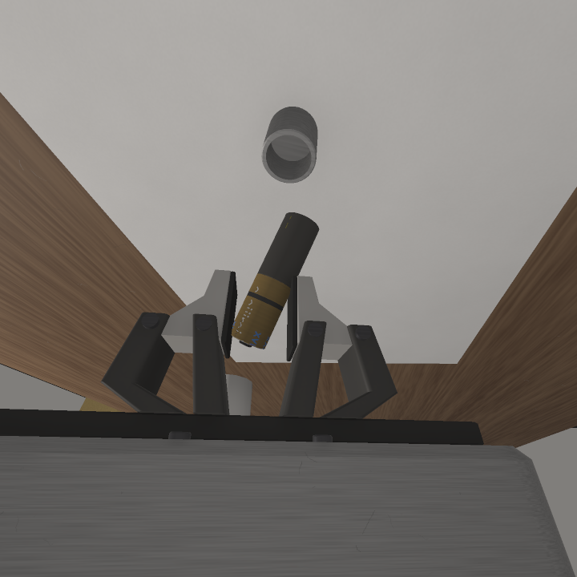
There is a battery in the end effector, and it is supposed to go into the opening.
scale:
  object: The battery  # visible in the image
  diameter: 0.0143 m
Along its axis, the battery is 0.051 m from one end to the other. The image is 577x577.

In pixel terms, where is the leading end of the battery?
(302, 222)
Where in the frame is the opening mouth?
(288, 158)
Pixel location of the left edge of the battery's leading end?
(285, 214)
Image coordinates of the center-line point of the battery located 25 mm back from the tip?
(275, 279)
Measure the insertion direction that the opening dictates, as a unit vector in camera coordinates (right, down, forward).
[0.09, -0.79, 0.60]
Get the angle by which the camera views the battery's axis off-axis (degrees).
69
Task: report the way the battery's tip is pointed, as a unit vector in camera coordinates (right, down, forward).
[0.41, -0.90, 0.14]
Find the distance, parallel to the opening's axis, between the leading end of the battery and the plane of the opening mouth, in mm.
4.7 mm
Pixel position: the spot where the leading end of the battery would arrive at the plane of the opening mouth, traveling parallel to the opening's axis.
(303, 214)
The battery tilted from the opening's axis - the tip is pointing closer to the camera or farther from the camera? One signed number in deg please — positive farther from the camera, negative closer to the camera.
-29
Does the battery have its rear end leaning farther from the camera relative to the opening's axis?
yes
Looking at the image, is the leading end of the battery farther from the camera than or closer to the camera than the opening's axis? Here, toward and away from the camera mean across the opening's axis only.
farther
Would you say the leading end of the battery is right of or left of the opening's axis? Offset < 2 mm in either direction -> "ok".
right
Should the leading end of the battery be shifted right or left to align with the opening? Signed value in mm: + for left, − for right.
7.9
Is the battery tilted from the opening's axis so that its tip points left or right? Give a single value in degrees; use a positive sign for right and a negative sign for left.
17
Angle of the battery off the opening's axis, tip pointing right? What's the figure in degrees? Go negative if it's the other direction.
17
